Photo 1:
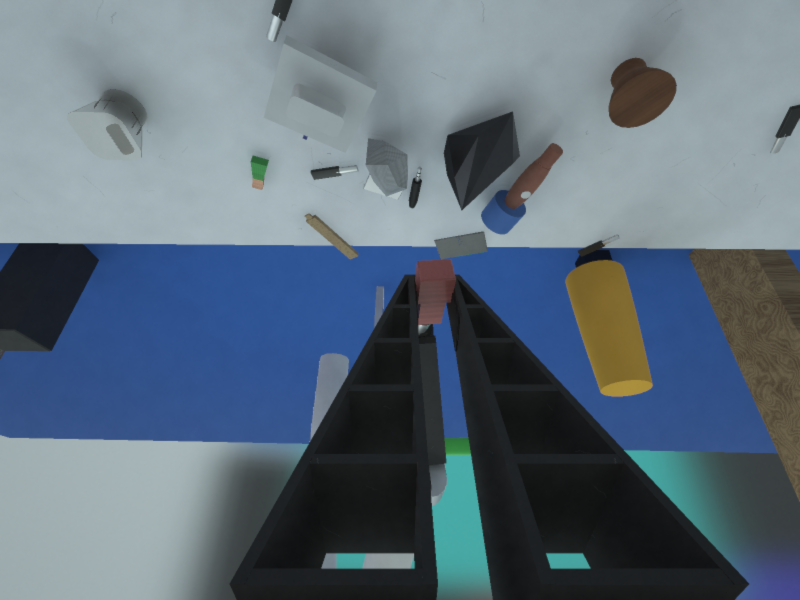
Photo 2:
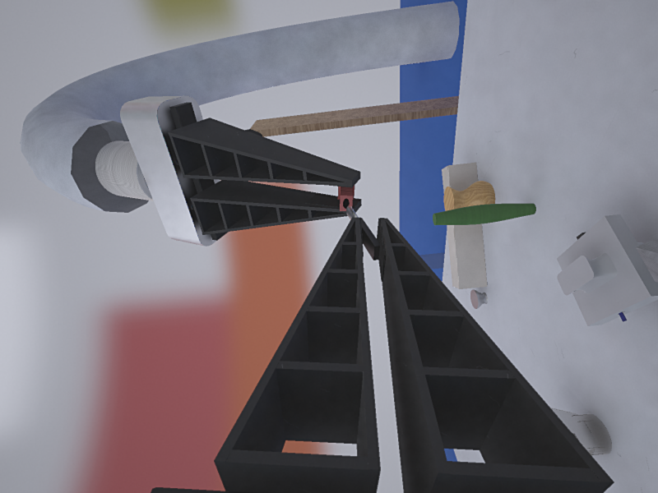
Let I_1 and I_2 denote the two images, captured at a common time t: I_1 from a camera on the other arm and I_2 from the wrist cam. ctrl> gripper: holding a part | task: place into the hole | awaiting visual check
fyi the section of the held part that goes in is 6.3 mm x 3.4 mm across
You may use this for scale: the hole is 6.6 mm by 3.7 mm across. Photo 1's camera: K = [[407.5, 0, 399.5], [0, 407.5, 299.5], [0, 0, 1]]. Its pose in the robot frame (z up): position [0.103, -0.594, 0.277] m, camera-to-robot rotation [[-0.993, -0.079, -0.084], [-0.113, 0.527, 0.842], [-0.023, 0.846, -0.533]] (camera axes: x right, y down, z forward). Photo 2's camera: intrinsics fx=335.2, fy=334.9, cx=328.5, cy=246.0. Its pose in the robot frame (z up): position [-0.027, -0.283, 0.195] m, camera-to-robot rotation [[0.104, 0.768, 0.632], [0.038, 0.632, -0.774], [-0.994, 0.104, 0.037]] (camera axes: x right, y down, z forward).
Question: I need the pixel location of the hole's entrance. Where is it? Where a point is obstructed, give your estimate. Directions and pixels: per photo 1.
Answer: [428, 317]

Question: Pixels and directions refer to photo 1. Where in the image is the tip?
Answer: [424, 321]

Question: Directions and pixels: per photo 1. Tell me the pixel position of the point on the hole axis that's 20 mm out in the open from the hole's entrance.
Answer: [424, 341]

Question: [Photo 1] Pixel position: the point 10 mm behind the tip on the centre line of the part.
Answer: [421, 327]

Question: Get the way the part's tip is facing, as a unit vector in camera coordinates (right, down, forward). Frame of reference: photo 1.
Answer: [0.10, -0.30, -0.95]

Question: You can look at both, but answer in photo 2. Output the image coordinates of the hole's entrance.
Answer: [346, 203]

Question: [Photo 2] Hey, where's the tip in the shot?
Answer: [348, 210]

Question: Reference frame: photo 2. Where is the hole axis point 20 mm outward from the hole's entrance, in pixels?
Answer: [345, 221]

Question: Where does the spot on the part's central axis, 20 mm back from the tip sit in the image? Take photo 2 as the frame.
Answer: [361, 229]

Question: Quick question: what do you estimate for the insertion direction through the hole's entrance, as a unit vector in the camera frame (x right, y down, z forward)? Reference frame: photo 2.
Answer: [0.05, -0.58, 0.81]

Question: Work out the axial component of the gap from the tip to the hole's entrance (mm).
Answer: 6.0

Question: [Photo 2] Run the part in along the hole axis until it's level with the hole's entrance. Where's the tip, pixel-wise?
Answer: [348, 205]

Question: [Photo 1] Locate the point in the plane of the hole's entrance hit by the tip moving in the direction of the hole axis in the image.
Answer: [425, 314]

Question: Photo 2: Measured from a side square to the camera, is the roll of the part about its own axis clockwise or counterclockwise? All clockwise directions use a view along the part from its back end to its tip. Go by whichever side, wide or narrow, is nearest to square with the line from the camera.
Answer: clockwise

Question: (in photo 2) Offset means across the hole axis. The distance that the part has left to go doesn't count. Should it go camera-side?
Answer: Yes.

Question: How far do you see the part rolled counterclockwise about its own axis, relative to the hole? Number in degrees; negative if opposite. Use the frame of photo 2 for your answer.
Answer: 1

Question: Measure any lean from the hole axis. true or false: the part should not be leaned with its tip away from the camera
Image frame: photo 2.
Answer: false

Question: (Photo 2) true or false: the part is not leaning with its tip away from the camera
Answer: true
